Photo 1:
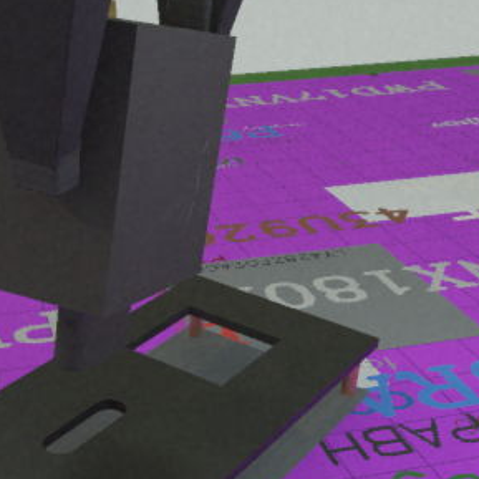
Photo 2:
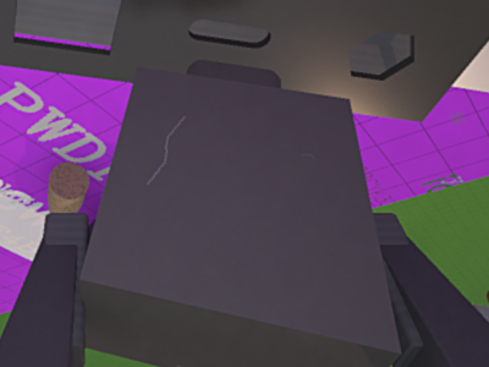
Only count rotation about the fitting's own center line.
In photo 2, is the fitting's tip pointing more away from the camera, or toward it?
away
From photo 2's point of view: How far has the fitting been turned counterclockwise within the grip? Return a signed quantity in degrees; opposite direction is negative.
0
